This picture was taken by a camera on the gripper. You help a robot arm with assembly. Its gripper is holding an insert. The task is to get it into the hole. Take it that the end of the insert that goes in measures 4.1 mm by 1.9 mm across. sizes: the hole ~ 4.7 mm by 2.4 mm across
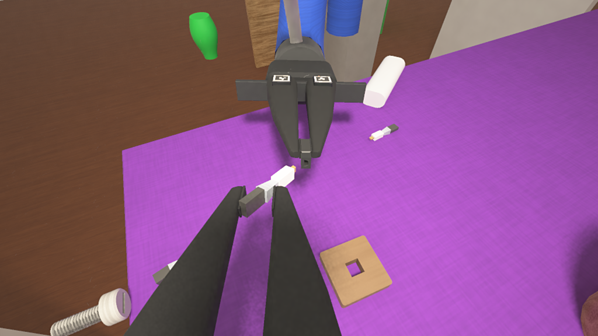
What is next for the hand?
Swing the insert's rear end 34° right and 8° farther from the camera, pivoting on its tip. Move the insert 0.007 m right and 0.005 m farther from the camera. Then push it straight in.
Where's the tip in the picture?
(294, 168)
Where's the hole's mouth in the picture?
(306, 163)
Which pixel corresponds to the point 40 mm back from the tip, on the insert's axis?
(247, 206)
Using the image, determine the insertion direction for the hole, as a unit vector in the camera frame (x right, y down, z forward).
[-0.03, -0.62, 0.78]
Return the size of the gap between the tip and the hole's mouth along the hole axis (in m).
0.012 m
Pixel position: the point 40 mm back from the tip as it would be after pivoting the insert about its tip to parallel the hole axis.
(294, 221)
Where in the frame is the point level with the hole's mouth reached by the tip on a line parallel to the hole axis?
(294, 157)
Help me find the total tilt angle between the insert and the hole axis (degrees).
34°
